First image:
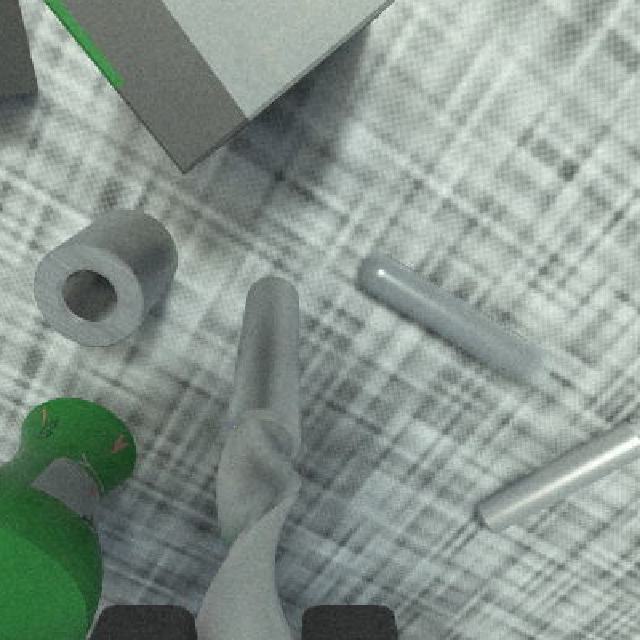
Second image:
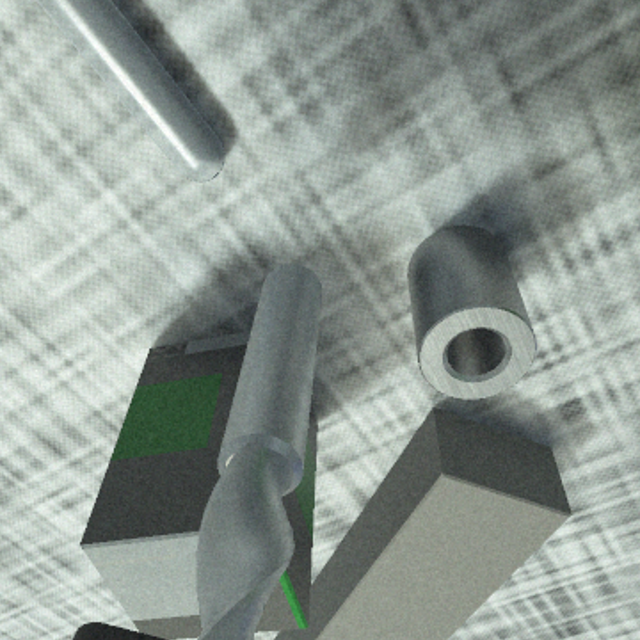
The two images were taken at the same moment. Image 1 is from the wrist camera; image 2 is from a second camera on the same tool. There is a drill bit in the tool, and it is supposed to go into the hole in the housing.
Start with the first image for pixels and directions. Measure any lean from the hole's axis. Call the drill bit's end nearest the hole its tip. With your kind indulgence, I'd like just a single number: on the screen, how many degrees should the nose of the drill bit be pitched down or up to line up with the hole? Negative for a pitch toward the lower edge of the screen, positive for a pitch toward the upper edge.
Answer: -3.6°
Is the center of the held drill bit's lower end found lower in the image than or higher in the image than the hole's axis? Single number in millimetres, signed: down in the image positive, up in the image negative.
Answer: -0.3
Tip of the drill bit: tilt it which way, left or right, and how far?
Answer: 3.1° to the right
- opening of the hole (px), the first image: (88, 297)
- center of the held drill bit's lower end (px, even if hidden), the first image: (273, 299)
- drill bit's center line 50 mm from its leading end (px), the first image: (262, 439)
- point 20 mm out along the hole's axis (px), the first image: (50, 334)
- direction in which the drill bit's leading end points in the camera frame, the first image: [-0.05, -0.53, 0.85]
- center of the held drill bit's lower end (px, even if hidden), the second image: (293, 289)
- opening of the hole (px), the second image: (476, 355)
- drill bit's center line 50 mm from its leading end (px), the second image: (260, 466)
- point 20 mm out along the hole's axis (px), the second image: (492, 423)
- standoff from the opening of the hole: 1.6 mm
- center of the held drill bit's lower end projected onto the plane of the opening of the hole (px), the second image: (293, 284)
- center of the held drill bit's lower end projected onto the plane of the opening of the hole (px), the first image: (273, 296)
